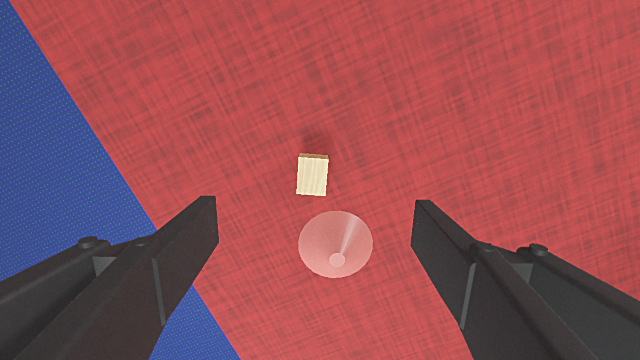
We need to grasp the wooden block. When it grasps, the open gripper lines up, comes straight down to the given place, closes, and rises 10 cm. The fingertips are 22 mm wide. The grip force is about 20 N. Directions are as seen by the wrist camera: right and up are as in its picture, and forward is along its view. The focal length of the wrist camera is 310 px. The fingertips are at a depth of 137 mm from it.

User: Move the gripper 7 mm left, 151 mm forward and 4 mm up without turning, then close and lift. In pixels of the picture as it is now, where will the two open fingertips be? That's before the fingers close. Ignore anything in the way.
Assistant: [263, 194] and [356, 196]

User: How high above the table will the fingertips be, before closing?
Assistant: 4 mm

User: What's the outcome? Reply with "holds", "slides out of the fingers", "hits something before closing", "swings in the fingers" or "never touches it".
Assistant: holds
